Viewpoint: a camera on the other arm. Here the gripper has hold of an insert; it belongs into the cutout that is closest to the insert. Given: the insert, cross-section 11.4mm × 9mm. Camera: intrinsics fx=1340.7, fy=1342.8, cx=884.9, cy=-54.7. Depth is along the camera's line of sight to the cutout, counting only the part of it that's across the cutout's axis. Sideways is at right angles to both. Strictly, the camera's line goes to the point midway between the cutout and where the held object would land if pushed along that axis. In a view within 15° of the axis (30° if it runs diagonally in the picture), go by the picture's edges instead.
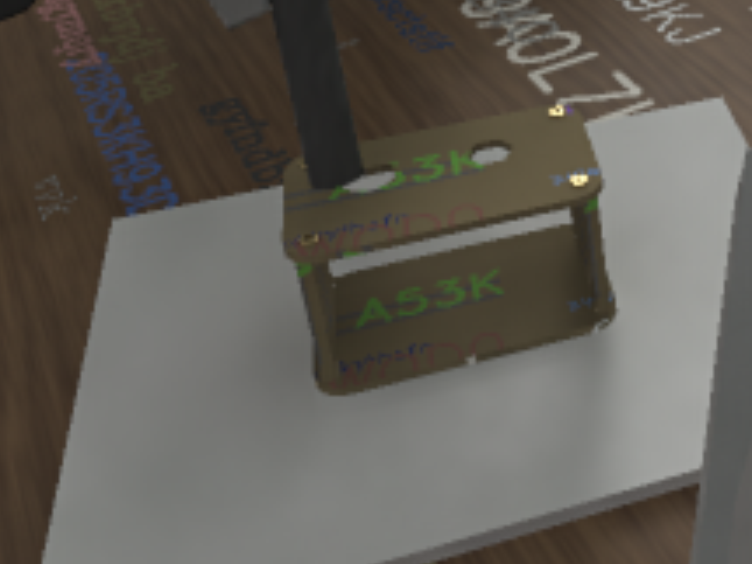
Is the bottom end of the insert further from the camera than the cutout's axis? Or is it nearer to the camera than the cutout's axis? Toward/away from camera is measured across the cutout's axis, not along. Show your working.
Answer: Leading end at [336, 177], cutout at [368, 176]
Gap along the axis ≈ 5.5 mm
Pushed straight in, it lands at [341, 198]
Its miss has a component of 14.7 px nearer to the camera
Scale that way ≈ 2.38 px/mm
Offset = 14.7 / 2.38 = 6.2 mm
Answer: nearer

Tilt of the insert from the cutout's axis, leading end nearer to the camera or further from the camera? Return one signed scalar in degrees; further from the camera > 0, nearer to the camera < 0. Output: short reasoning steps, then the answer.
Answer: If it were straight, the insert would be seen about 58° from end-on
It's seen about 67° from end-on
Its top leans 67 - 58 = 9° further from the camera, so its leading end points nearer to the camera
Answer: -9

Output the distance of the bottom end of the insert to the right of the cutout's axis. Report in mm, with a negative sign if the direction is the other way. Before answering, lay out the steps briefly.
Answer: Leading end at [336, 177], cutout at [368, 176]
Gap along the axis ≈ 5.5 mm
Pushed straight in, it lands at [341, 198]
Its miss has a component of 31.5 px to the left
Scale that way ≈ 4.78 px/mm
Offset = 31.5 / 4.78 = 6.6 mm
Answer: -6.6
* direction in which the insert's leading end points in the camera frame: [0.08, 0.95, 0.29]
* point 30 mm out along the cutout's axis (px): [346, 62]
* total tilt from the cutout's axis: 9 deg
